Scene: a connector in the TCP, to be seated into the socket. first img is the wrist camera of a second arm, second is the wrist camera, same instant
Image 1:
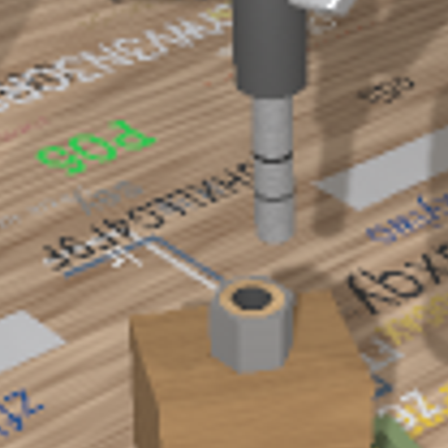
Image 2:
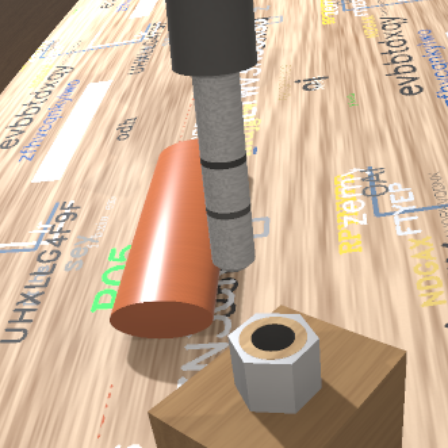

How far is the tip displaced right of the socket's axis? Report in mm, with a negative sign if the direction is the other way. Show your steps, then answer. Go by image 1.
Tip at (275, 236), socket at (251, 298)
Gap along the axis ≈ 14.7 mm
Pushed straight in, it lands at (274, 308)
Its miss has a component of 23.0 px right
Scale that way ≈ 6.04 px/mm
Offset = 23.0 / 6.04 = 3.8 mm
Answer: +3.8

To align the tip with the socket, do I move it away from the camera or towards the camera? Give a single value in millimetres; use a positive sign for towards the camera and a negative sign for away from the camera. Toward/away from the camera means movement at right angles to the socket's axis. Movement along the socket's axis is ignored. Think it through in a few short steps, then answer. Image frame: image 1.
Image 1: tip at (275, 236), socket at (251, 298)
Image 2: tip at (234, 263), socket at (273, 337)
Let g be the gap along the axis, d the offset away from image 1's camera, and s the offset to the right in image 1
s ≈ 3.8 mm
In image 1 it looks 10.3 mm out along the axis: 0.81 g + 0.59 d = 10.3
In image 2 it looks 11.3 mm out along the axis: 0.77 g - 0.52 d - 0.36 s = 11.3
Solving: g = 14.7 mm, d = -2.7 mm
Answer: -2.7

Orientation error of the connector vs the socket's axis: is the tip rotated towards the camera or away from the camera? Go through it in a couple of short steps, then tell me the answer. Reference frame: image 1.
If it were straight, the connector would be seen about 56° from end-on
It's seen about 54° from end-on
Its rear end leans 56 - 54 = 2° towards the camera, so its tip points away from the camera
Answer: away

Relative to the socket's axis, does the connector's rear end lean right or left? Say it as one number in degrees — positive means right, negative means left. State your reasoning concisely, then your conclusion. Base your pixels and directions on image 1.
Tip at (275, 236)
30 mm back along its center line: (271, 80)
If it were straight, that would be at (276, 77)
The difference has a component of 5.3 px left
At about 6.59 px/mm, that's 5.3 / 6.59 = 0.8 mm
Its rear end leans asin(0.8 / 30) = 2° that way, so its tip points right
Answer: -2
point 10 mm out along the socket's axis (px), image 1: (251, 250)
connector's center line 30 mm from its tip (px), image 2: (214, 65)
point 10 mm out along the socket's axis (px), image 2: (268, 286)
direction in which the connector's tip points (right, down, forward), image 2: [0.06, 0.96, 0.26]
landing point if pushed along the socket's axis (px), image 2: (243, 340)
